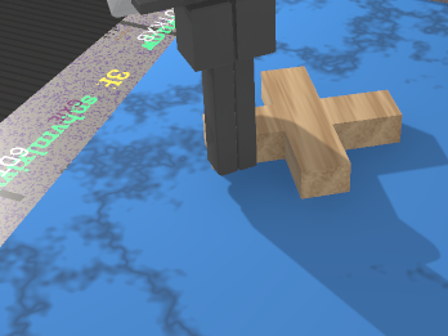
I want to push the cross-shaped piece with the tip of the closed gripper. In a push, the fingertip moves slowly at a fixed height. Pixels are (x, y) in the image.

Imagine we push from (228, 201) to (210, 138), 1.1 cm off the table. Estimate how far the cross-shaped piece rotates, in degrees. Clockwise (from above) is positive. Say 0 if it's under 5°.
20
